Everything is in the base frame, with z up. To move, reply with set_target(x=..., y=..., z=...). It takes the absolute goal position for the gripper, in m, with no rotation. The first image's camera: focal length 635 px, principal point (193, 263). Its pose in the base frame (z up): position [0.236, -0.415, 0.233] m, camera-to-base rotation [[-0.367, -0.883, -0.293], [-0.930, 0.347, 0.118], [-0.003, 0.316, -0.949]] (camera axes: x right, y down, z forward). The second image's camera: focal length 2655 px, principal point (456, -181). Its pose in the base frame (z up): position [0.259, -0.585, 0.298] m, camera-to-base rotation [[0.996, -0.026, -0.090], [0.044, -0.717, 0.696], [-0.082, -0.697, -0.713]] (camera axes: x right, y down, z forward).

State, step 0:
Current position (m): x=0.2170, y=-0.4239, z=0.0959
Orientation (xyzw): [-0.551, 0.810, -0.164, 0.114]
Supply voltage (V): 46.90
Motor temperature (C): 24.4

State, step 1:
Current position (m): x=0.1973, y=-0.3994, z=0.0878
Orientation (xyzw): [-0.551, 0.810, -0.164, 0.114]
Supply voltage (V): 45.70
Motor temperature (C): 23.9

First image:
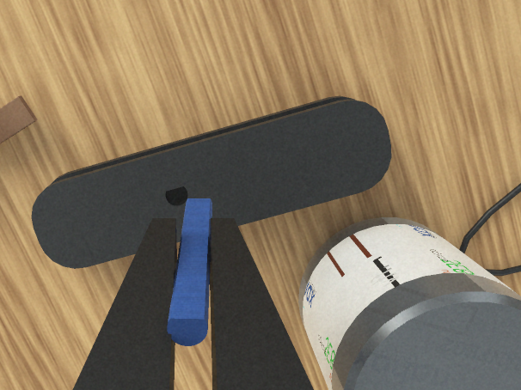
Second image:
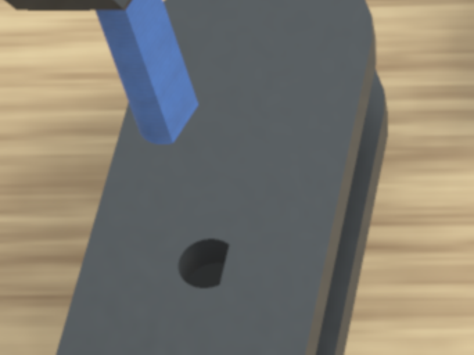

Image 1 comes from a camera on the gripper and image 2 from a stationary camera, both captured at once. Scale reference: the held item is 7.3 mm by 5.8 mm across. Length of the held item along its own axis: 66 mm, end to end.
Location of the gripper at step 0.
x=0.2170, y=-0.4239, z=0.0959
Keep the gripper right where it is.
set_target(x=0.1973, y=-0.3994, z=0.0878)
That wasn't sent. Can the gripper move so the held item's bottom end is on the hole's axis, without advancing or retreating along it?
set_target(x=0.1944, y=-0.3904, z=0.0878)
